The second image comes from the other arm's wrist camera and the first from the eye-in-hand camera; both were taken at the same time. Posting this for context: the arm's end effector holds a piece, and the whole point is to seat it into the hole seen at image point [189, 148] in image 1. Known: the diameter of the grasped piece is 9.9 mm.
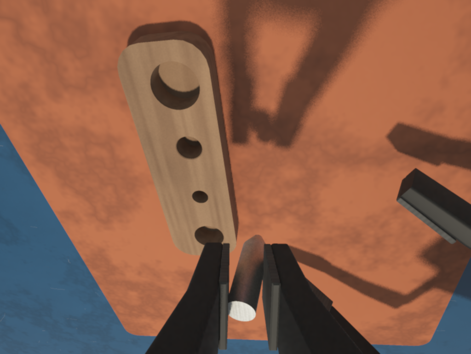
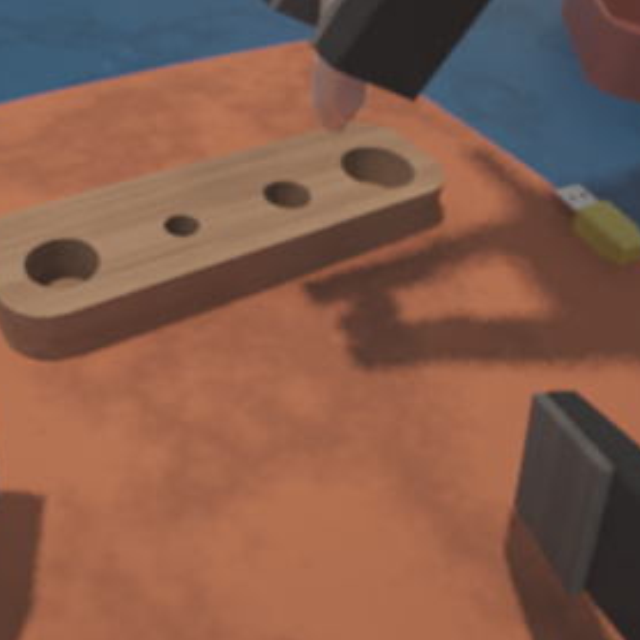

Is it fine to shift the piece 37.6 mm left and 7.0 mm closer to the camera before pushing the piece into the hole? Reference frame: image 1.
No. Swing the piece's tail end 8 degrees right and 2 degrees farther from the camera, pivoting on its tip. Then make that move, and slide it straight in.
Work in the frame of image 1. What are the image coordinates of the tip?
(258, 237)
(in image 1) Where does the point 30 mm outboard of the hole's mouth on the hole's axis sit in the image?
(173, 187)
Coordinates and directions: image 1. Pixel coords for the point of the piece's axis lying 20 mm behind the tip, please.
(248, 277)
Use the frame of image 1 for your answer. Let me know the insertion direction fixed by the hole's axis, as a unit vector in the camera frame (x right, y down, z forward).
[0.09, -0.60, 0.79]
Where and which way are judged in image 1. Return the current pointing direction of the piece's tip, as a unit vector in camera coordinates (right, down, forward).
[0.22, -0.54, 0.81]
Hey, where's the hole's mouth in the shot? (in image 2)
(287, 193)
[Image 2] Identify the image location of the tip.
(333, 129)
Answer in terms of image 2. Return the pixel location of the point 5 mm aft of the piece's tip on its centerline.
(337, 104)
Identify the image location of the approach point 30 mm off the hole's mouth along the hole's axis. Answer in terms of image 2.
(300, 90)
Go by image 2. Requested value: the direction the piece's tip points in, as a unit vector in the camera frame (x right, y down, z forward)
[-0.07, 0.86, 0.50]
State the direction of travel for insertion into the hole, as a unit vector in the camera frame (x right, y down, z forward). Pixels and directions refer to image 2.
[-0.07, 0.78, 0.62]
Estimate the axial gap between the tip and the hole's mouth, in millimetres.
41.7
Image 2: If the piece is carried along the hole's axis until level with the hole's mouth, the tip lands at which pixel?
(306, 293)
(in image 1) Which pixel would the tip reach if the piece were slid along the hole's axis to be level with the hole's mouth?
(261, 175)
